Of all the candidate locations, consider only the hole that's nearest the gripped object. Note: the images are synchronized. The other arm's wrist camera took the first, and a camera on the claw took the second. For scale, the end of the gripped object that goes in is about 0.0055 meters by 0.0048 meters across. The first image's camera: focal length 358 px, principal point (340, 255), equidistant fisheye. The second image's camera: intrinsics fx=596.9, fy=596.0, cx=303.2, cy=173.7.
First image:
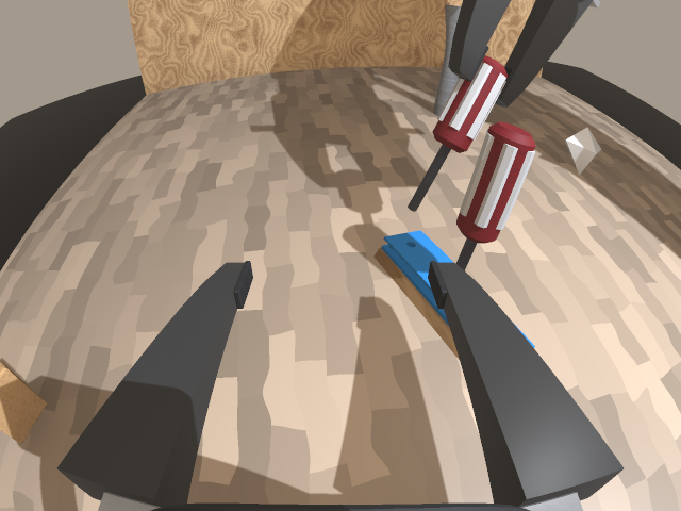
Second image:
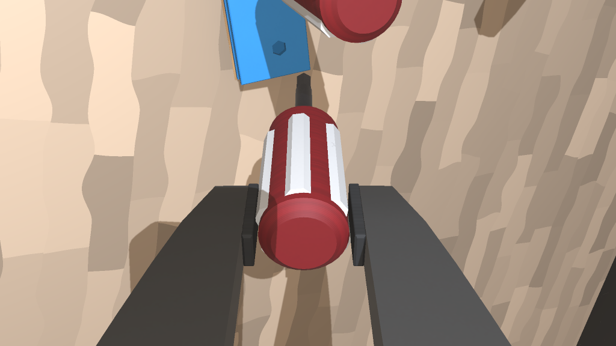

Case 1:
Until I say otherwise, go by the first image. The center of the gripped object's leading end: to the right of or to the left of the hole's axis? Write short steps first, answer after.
Leading end at (411, 209), hole at (411, 244)
Gap along the axis ≈ 20.1 mm
Pushed straight in, it lands at (402, 239)
Its miss has a component of 10.0 px to the left
Scale that way ≈ 1.74 px/mm
Offset = 10.0 / 1.74 = 5.7 mm
=> left

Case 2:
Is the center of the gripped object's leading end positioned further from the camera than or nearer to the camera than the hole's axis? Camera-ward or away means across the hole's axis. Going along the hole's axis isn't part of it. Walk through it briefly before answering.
The first image: leading end at (411, 209), hole at (411, 244)
The second image: leading end at (303, 79), hole at (279, 48)
Let g be the gap along the axis, d the offset away from the first image's camera, and s the offset to the right in the first image
s ≈ -5.8 mm
In the first image it looks 18.3 mm out along the axis: 0.84 g + 0.54 d + 0.01 s = 18.3
In the second image it looks -1.6 mm across the axis (right is positive): -0.99 d - 0.16 s = -1.6
Solving: g = 20.2 mm, d = 2.6 mm
=> further

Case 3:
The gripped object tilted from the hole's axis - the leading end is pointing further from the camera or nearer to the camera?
nearer

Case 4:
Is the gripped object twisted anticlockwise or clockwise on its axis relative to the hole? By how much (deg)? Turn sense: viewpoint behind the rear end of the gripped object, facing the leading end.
6° clockwise

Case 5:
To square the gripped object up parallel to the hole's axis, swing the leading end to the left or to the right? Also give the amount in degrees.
13° right

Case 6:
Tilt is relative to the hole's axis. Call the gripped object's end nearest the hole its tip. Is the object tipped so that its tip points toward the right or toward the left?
Its tip points toward the left.
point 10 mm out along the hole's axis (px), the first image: (415, 230)
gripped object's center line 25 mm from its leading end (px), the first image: (433, 169)
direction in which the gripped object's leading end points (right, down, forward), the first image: [-0.42, 0.80, 0.42]
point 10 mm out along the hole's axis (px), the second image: (287, 56)
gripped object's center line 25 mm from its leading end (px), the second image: (303, 111)
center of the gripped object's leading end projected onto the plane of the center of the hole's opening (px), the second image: (286, 61)

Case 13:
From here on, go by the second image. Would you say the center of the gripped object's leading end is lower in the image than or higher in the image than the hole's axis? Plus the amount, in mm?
5.6 mm lower

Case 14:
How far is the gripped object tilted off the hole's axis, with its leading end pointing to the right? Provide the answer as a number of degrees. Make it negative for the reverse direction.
19
